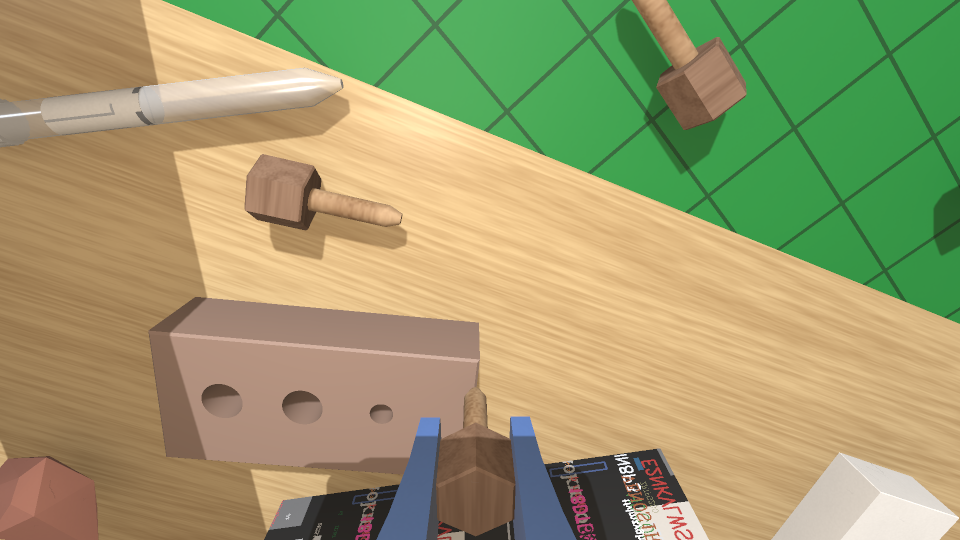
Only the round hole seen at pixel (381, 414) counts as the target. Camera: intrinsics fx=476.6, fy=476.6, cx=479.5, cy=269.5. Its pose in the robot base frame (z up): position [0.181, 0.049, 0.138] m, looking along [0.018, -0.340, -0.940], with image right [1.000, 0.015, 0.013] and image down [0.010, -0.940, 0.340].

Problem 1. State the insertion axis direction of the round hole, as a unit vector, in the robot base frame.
[0.00, 0.00, -1.00]
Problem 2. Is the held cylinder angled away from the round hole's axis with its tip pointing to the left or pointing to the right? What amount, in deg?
0°
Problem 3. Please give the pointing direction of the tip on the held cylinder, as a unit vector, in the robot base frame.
[0.00, 0.00, -1.00]
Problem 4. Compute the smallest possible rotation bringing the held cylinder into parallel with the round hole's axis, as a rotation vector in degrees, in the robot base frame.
[0, 0, 0]
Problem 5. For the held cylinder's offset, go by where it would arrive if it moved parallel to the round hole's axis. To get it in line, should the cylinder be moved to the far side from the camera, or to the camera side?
To the far side from the camera, 11 mm.
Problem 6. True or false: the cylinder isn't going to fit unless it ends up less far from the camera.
False
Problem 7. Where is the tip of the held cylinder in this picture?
(475, 391)
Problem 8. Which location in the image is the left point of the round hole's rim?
(369, 412)
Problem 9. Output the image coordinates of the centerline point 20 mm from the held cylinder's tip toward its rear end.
(475, 440)
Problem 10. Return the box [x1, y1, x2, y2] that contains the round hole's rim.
[369, 404, 393, 423]
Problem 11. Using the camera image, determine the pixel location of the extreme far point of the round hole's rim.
(380, 423)
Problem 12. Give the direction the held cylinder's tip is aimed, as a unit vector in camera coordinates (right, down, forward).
[-0.01, -0.34, 0.94]
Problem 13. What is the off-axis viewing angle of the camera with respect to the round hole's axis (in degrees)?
38
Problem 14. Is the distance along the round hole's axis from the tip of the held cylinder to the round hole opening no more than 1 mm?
yes
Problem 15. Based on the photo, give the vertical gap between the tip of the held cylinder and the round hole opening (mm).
0
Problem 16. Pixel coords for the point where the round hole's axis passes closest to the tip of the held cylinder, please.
(381, 414)
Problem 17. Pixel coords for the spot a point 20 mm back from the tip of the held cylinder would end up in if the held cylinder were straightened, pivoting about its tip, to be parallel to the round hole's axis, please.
(475, 440)
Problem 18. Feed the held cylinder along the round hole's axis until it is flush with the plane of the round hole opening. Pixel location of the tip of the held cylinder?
(475, 391)
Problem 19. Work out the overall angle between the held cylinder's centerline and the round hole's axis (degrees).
0
